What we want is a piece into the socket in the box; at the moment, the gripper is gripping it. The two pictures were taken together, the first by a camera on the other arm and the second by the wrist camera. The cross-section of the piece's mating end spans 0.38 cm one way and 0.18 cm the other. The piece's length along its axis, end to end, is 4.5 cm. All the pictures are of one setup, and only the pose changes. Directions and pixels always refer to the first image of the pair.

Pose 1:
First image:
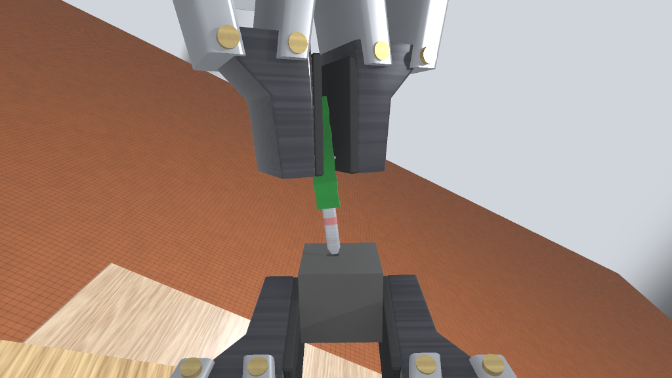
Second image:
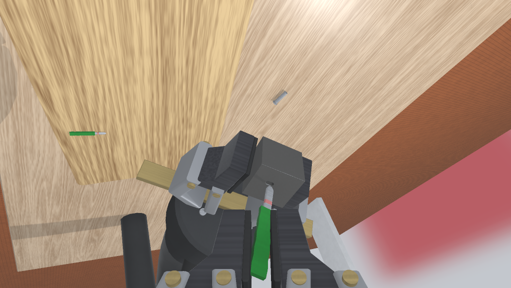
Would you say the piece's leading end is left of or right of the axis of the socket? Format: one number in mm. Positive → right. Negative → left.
0.9

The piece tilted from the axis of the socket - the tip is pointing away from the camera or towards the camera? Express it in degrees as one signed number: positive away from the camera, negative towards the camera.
0.4

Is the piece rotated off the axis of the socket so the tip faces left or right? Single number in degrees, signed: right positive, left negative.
5.8
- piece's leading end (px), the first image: (334, 253)
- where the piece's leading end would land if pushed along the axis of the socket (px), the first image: (334, 256)
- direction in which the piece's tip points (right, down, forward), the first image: [0.12, 0.96, 0.26]
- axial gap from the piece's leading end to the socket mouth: 0.9 mm

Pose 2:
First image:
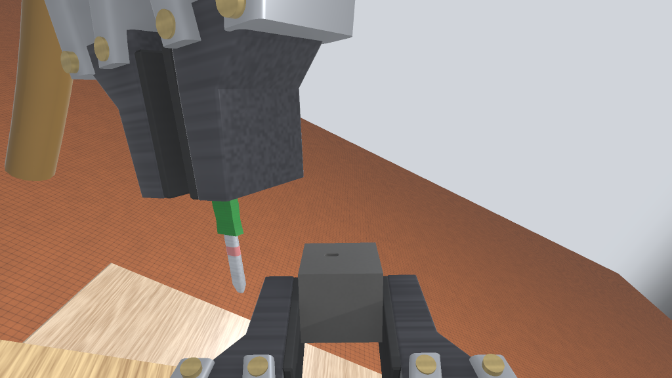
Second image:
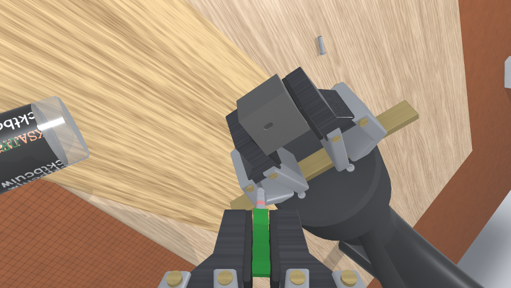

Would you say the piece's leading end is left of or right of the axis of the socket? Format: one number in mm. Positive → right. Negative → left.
-24.2

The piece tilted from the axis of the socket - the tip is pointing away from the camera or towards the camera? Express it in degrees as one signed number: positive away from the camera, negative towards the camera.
-3.8

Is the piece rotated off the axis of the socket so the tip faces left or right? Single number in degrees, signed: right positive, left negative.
5.2
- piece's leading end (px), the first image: (240, 291)
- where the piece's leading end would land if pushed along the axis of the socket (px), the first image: (241, 299)
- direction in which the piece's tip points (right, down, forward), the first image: [0.11, 0.97, 0.20]
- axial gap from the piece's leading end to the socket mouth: 2.0 mm

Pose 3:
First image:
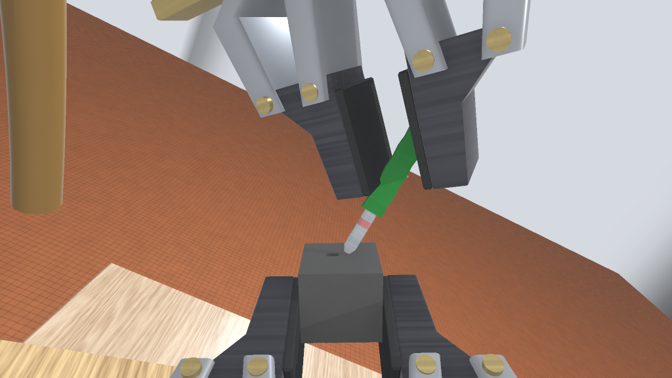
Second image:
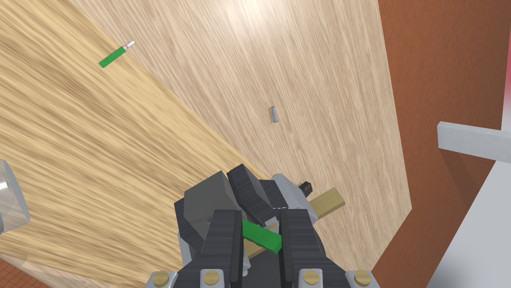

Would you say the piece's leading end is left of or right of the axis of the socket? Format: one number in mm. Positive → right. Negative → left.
4.4

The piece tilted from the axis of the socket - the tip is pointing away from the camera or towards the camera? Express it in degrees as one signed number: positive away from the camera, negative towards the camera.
-5.0

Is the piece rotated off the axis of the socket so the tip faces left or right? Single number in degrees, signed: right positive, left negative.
-31.0
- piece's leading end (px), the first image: (346, 252)
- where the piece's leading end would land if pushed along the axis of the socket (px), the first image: (346, 254)
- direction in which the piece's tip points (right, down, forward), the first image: [-0.50, 0.85, 0.14]
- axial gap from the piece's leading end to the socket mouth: 0.6 mm

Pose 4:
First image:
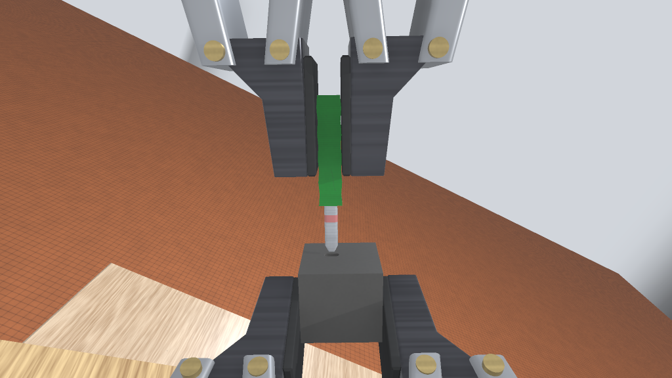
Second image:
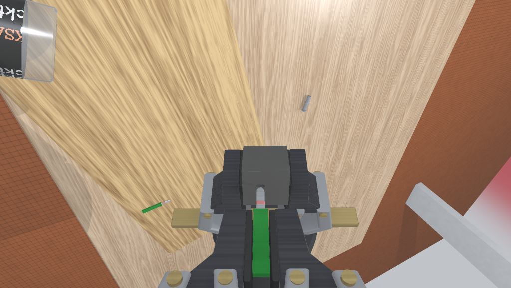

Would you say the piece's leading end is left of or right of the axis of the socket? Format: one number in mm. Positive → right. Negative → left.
0.0

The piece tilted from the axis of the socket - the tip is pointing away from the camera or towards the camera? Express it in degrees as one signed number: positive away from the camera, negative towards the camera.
0.0

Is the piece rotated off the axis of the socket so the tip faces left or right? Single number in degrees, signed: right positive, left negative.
0.0
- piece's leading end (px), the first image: (331, 251)
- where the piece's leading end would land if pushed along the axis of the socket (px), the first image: (331, 254)
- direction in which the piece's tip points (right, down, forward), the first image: [0.01, 0.97, 0.25]
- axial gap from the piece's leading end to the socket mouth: 1.2 mm

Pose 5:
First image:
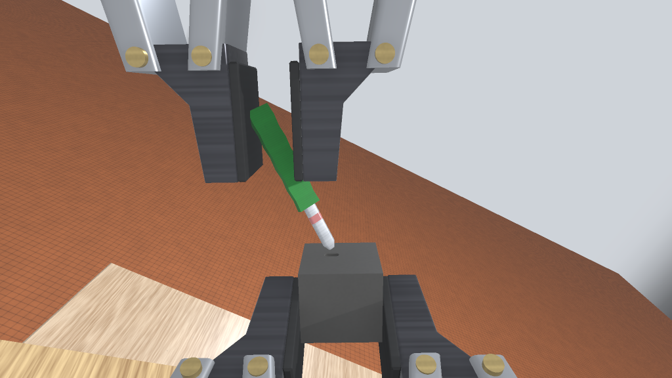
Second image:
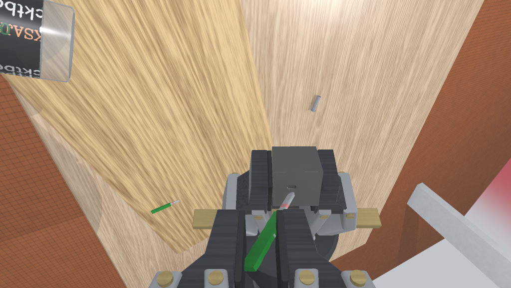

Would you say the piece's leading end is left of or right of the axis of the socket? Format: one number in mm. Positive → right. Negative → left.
0.0

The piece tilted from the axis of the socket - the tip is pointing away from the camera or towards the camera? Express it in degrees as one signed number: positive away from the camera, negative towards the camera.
-2.6

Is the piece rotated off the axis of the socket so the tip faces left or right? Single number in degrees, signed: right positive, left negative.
25.9
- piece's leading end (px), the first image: (331, 248)
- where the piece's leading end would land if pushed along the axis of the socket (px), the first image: (331, 256)
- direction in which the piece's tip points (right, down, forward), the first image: [0.45, 0.87, 0.19]
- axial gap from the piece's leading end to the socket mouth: 2.6 mm

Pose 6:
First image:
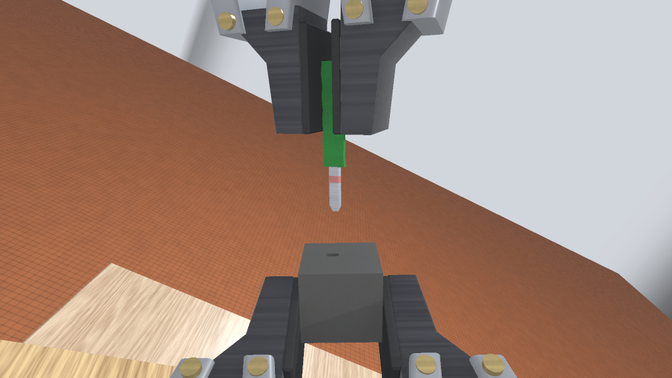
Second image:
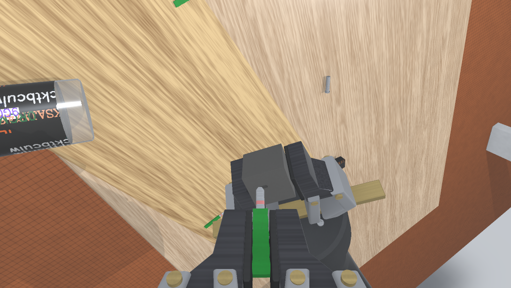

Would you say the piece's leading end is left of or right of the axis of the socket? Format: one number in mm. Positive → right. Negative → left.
1.4

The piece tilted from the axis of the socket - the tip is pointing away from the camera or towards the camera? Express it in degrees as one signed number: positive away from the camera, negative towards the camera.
0.0

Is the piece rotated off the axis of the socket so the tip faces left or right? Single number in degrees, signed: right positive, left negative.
0.0
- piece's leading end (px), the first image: (335, 210)
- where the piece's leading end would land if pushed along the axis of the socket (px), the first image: (335, 242)
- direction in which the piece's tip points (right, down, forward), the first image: [0.01, 0.97, 0.25]
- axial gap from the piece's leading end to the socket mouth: 10.7 mm
